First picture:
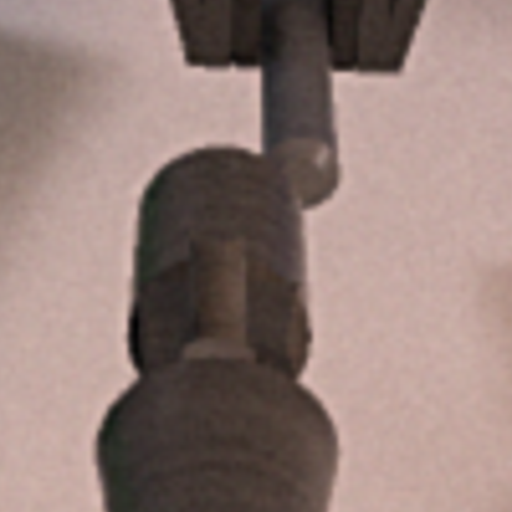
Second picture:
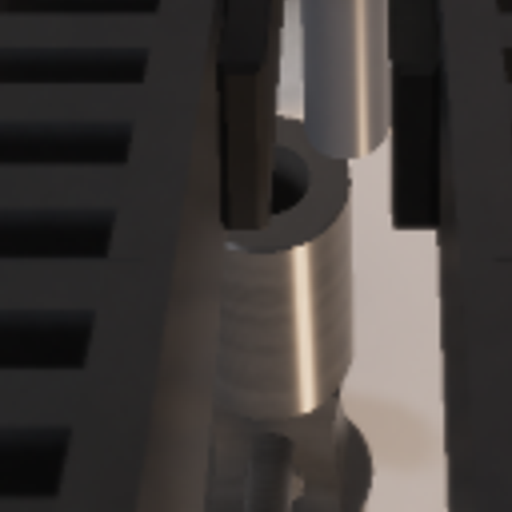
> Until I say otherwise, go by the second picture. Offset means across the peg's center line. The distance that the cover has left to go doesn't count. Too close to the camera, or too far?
Too far.
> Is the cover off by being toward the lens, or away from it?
Away from the lens, 2 mm.
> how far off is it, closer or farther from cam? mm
farther, 2 mm
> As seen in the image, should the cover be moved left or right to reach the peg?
Right
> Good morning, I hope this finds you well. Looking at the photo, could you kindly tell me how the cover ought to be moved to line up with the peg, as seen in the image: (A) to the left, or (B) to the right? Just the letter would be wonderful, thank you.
B
